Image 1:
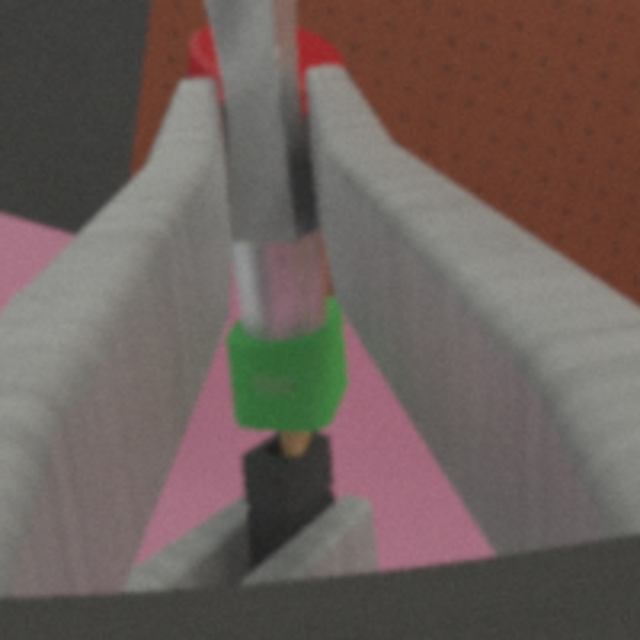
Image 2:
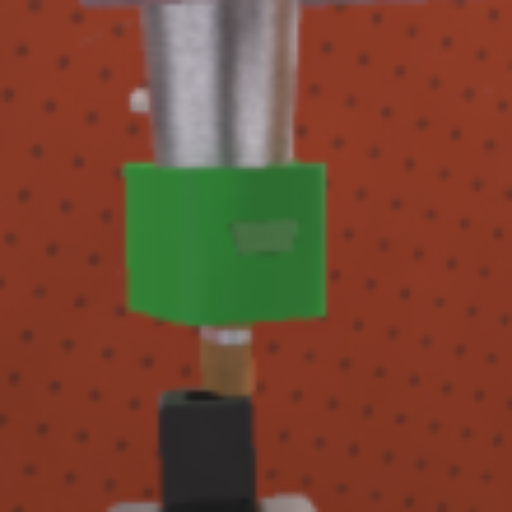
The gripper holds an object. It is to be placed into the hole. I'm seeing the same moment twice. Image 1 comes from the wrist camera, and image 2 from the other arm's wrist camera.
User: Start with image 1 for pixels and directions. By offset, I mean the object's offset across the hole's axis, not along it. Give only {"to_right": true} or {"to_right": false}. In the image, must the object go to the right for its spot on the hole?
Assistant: {"to_right": false}
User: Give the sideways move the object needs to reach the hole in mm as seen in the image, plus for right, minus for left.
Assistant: -1.2 mm
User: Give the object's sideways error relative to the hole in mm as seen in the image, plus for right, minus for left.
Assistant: +1.2 mm
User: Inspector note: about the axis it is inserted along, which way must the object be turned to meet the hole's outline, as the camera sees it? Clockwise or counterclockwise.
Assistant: clockwise
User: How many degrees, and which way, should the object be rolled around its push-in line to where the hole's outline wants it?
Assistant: 23° clockwise.
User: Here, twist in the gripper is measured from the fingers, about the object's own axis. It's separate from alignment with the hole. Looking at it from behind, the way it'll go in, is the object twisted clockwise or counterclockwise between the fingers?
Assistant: clockwise
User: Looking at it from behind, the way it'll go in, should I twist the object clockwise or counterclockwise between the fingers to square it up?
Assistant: counterclockwise
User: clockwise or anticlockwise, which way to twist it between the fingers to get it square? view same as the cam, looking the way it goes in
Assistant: anticlockwise
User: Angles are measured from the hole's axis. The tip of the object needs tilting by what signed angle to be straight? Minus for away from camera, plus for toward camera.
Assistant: +3°
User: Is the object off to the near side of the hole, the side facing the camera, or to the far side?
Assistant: near
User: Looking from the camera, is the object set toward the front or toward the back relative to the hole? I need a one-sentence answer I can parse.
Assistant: It is set toward the front.
